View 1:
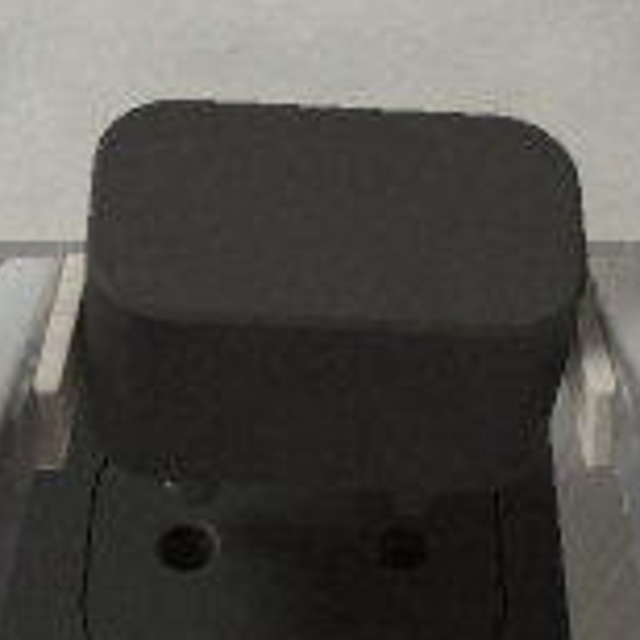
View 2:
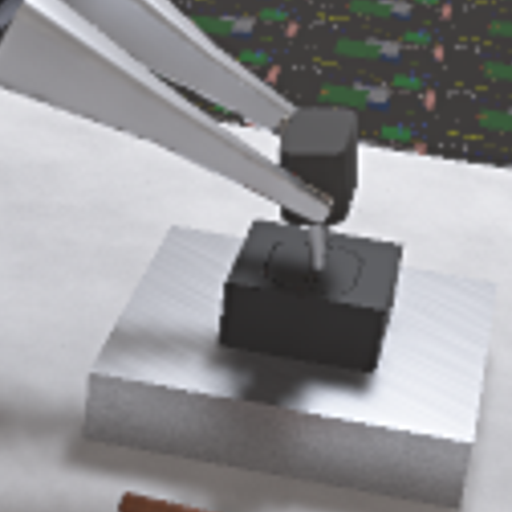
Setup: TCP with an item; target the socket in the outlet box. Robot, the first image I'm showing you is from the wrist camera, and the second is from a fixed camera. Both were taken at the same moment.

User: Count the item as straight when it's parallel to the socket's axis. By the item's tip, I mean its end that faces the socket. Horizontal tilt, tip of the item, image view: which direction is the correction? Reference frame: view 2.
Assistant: Left
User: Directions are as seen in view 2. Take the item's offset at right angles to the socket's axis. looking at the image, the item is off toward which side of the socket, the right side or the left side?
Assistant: the right side
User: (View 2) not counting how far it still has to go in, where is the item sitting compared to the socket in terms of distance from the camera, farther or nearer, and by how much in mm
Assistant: nearer, 0.9 mm
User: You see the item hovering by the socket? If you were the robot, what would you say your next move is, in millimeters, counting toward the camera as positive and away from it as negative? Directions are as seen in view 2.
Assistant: -0.9 mm
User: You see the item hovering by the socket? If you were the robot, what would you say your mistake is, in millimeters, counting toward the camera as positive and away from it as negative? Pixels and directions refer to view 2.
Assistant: +0.9 mm
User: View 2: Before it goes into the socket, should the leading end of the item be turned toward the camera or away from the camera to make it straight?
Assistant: toward
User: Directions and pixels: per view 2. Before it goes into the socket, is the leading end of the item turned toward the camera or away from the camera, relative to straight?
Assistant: away
